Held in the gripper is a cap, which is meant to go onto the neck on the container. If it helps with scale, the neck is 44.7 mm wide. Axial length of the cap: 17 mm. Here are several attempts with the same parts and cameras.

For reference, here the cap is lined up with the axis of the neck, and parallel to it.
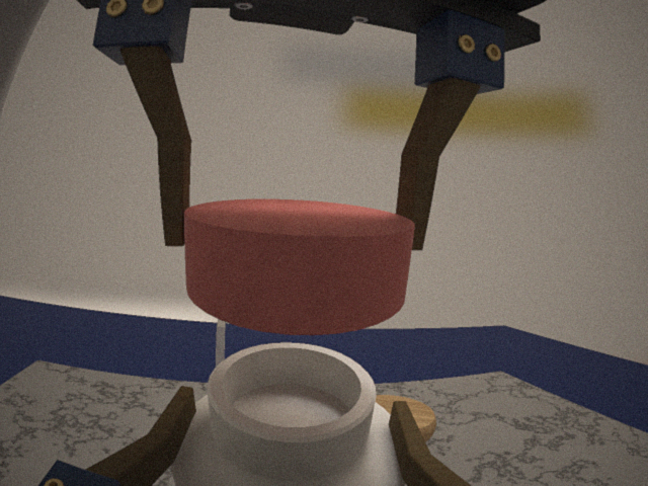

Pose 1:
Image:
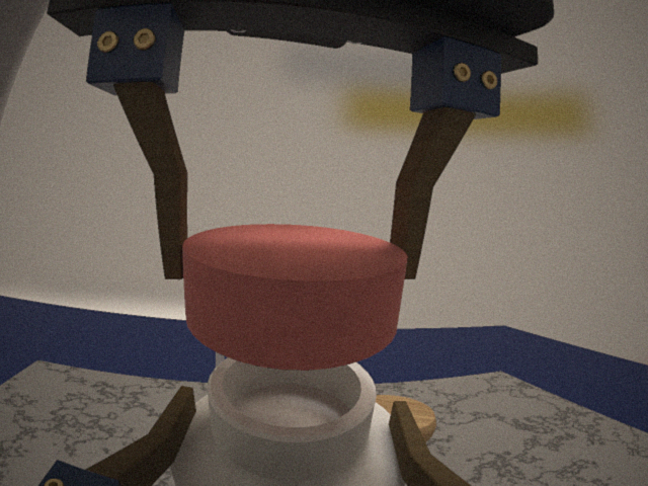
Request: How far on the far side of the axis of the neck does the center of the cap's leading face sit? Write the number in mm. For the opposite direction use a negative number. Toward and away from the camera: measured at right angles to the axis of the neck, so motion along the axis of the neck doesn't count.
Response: 0.4

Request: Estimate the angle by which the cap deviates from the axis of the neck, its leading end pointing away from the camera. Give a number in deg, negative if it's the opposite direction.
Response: 0

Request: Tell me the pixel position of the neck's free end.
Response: [292, 381]

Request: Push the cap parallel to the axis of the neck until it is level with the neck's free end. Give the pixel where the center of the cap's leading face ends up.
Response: [289, 380]

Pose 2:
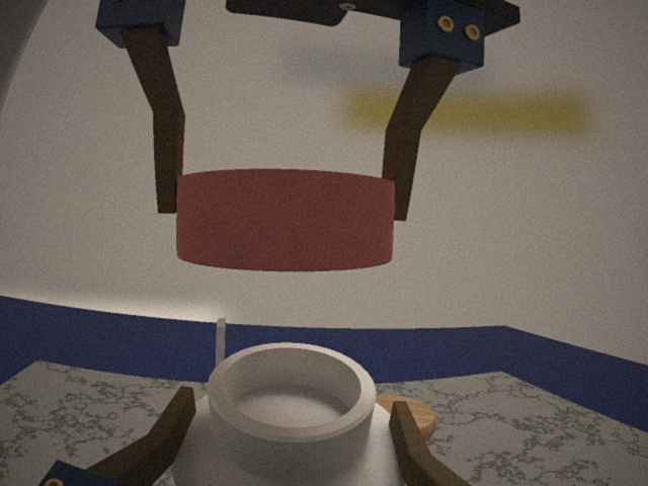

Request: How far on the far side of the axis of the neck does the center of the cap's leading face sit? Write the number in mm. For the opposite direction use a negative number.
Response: 3.3

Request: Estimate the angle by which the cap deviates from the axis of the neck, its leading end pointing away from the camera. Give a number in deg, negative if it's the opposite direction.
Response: -8

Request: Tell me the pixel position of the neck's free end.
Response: [292, 381]

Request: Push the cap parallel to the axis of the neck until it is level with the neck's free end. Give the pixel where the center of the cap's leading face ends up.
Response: [280, 374]

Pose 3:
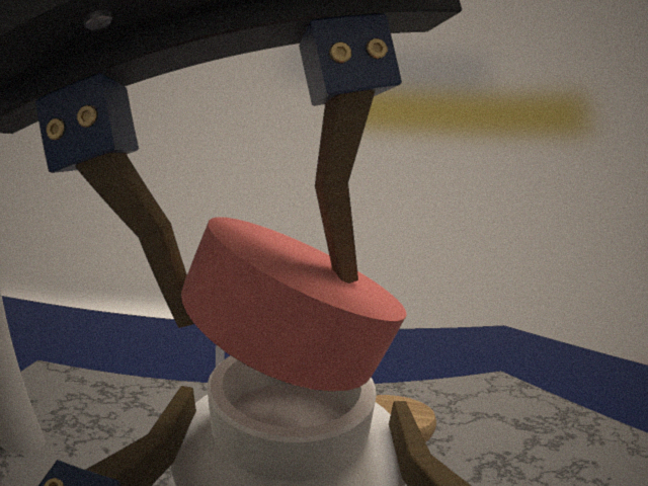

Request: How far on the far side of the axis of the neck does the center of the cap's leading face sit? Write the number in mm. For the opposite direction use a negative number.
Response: 0.5

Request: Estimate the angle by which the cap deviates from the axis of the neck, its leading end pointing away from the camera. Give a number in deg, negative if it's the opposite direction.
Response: -3

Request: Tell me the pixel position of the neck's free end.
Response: [292, 381]

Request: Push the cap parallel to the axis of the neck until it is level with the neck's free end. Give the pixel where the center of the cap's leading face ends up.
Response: [278, 379]

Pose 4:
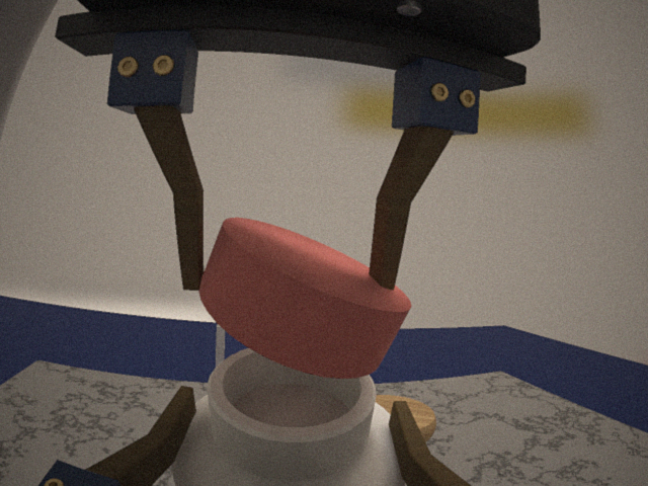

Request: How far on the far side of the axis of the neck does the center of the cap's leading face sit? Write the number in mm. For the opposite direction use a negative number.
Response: 5.8

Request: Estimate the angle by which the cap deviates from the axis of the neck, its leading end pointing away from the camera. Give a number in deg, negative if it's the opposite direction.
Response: -2

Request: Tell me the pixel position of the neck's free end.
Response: [292, 381]

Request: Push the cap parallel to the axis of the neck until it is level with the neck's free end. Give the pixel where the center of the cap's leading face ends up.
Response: [290, 369]

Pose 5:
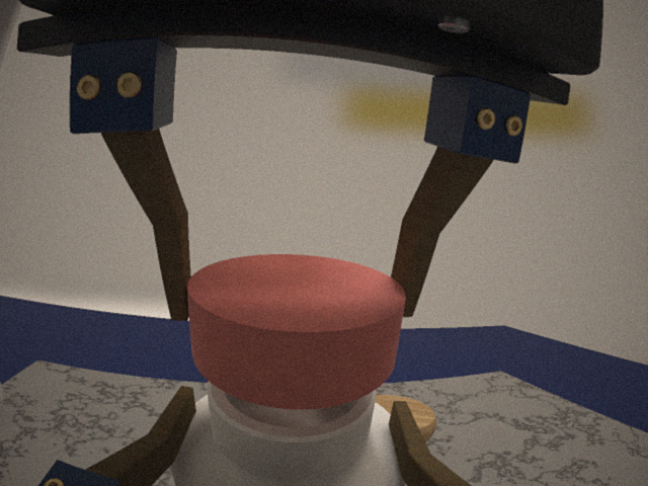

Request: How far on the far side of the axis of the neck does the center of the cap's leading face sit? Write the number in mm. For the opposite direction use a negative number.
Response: 0.3

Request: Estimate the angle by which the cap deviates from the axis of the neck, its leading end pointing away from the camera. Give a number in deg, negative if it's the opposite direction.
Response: 0

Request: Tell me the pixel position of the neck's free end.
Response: [292, 381]

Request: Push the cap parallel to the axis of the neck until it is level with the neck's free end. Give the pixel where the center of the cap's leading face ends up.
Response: [292, 381]

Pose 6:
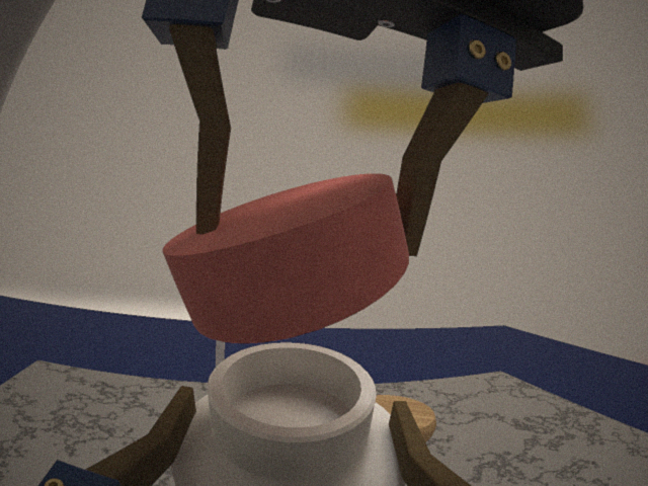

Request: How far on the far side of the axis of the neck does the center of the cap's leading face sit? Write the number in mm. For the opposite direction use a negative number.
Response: -2.3

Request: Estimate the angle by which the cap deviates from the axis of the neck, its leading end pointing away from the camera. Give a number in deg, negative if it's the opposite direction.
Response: 3

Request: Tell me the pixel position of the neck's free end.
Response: [292, 381]

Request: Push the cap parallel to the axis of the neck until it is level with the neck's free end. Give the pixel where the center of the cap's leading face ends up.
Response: [293, 386]

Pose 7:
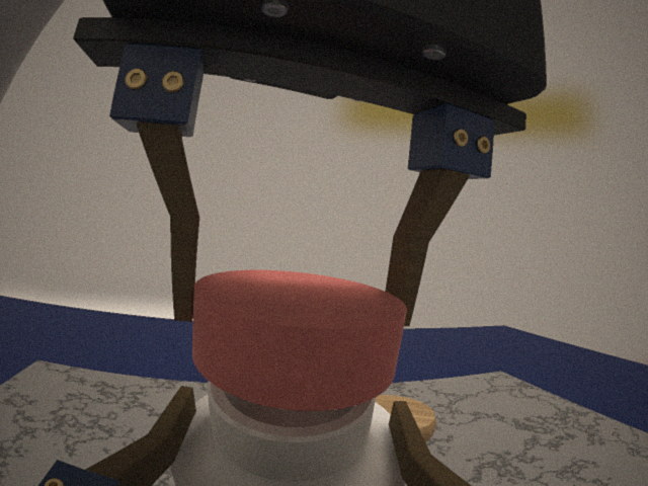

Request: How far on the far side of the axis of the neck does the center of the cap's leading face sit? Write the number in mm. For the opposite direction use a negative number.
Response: -0.6

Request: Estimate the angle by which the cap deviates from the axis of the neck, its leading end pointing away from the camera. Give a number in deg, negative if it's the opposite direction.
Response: -7

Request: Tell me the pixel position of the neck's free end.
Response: [292, 381]

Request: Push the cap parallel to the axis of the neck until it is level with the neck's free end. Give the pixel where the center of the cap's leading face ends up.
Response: [293, 382]
